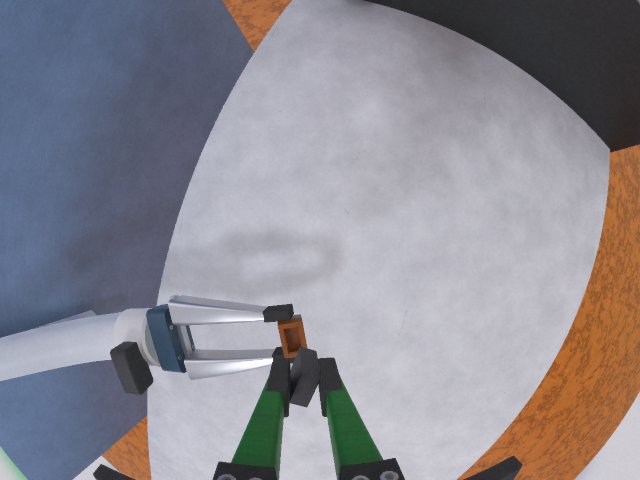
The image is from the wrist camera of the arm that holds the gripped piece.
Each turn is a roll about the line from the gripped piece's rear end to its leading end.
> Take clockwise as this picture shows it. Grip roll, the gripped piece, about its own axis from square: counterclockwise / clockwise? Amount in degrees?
clockwise, 20.1°

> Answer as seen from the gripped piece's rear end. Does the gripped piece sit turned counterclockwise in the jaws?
no

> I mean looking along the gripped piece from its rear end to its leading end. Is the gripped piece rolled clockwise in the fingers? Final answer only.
yes

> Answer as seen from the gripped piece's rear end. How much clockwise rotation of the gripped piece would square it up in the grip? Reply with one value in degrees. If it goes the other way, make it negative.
-20.1
